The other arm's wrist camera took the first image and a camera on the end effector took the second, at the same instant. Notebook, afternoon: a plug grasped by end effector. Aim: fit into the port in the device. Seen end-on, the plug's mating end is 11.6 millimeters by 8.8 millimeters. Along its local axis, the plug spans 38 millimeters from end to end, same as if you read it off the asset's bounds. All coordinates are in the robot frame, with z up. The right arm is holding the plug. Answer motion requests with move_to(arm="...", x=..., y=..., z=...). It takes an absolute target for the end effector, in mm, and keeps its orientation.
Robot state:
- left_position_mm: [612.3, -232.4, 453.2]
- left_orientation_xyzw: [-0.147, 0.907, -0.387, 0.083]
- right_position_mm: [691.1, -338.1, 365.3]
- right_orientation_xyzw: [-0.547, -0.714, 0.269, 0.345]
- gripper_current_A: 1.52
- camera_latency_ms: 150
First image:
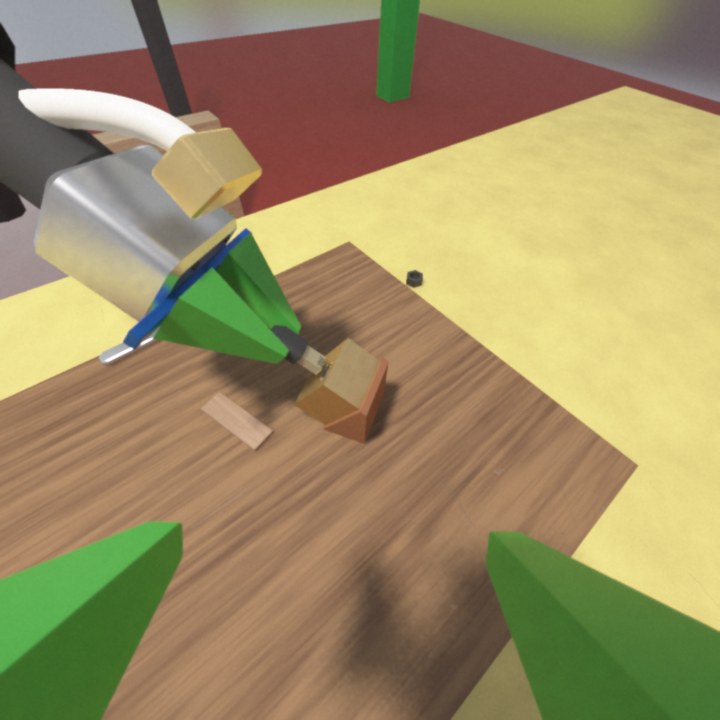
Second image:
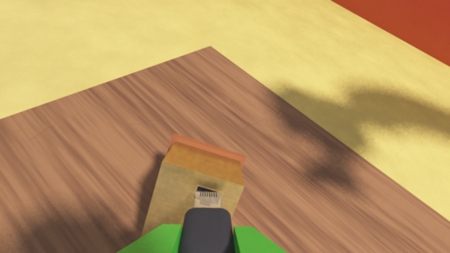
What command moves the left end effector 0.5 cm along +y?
move_to(arm="left", x=612.3, y=-227.4, z=453.2)
